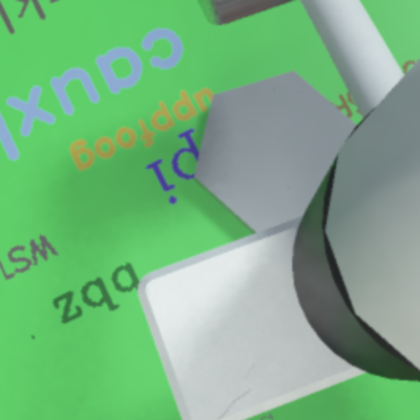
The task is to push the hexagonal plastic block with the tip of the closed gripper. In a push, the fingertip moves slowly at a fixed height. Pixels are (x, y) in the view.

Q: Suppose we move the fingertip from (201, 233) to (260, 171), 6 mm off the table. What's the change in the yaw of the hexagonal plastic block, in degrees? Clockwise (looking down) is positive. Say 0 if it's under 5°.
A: 0
